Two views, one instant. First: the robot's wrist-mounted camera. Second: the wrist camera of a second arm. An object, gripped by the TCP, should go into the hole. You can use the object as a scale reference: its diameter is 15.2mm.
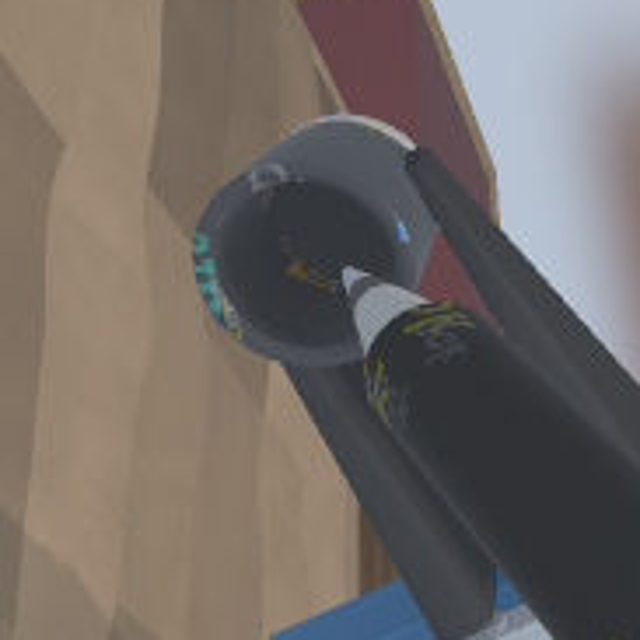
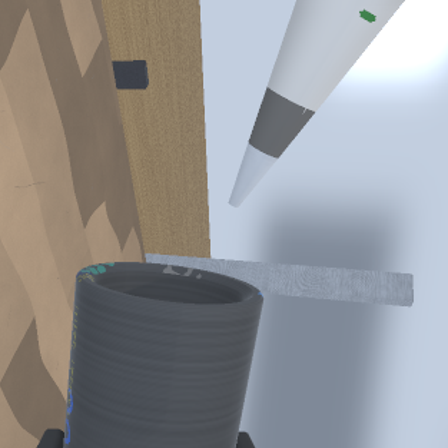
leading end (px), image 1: (348, 273)
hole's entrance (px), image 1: (305, 268)
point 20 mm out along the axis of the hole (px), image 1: (278, 308)
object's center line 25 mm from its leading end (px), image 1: (412, 343)
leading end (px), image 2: (233, 204)
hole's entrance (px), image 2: (169, 281)
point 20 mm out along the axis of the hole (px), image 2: (188, 138)
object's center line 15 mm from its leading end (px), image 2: (291, 98)
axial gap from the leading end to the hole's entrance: 12.0 mm
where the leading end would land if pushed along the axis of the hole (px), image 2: (219, 288)
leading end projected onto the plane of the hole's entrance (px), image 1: (360, 251)
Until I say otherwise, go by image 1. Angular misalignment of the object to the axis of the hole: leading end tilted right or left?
left
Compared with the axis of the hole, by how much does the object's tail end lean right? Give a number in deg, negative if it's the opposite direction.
22
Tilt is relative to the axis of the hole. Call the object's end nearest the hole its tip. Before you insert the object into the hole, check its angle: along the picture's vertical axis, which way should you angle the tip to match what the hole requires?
Down
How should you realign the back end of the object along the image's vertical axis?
Tilt it up
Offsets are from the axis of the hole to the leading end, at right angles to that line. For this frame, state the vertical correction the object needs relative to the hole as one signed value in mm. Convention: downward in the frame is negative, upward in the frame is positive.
-2.0 mm
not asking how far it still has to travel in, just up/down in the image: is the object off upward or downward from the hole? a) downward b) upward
b
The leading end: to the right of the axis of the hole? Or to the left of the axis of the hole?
right
